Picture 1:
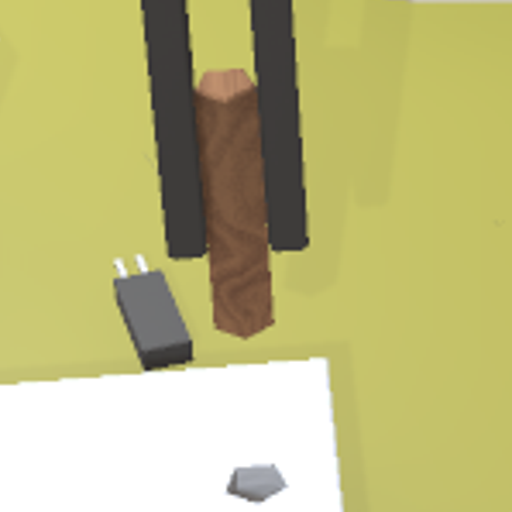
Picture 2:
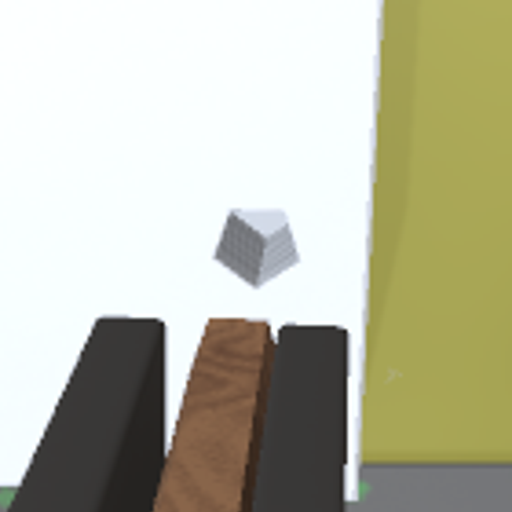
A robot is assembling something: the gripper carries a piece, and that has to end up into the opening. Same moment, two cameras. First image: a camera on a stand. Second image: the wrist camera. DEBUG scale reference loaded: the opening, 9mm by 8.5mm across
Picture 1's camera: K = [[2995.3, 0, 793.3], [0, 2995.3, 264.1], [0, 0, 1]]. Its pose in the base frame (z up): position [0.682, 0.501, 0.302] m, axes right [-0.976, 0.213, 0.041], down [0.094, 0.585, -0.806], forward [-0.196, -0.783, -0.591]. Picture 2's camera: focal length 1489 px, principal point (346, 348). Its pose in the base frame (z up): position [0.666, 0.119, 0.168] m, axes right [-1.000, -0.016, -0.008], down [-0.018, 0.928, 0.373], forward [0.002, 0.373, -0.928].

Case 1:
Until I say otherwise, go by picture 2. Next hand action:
It's lined up and straight, so slide it straight in.
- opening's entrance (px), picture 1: (256, 482)
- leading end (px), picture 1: (244, 323)
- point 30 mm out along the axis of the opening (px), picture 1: (242, 315)
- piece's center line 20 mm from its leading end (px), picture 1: (234, 203)
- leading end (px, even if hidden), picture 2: (237, 354)
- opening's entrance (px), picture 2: (257, 246)
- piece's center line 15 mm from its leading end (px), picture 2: (223, 427)
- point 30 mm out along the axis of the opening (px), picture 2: (234, 355)
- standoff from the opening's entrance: 28.9 mm
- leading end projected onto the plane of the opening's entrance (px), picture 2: (259, 249)
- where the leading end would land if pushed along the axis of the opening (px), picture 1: (257, 483)
